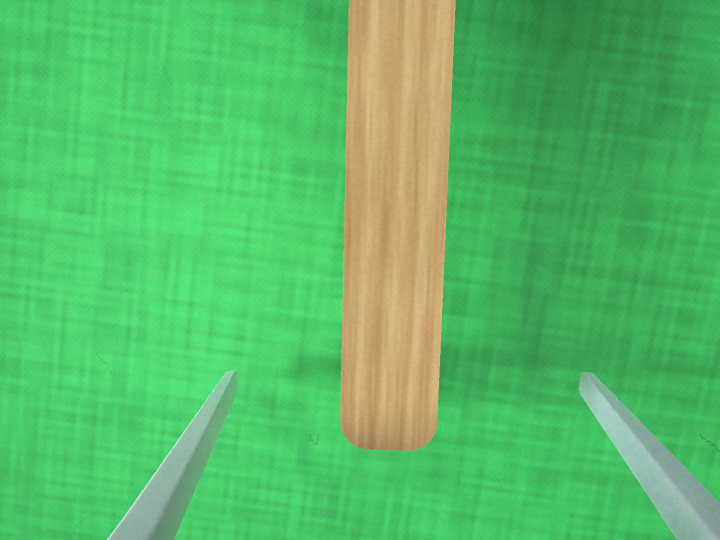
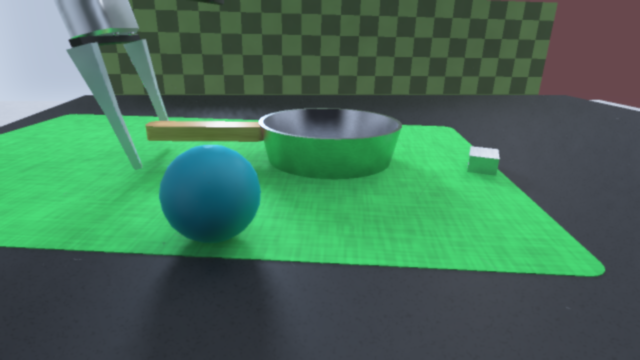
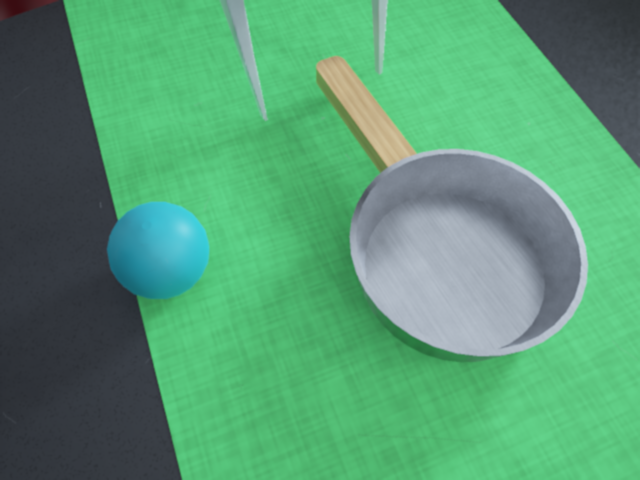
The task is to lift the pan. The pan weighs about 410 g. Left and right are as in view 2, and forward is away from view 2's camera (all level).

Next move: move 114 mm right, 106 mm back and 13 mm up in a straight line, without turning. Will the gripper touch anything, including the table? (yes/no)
yes
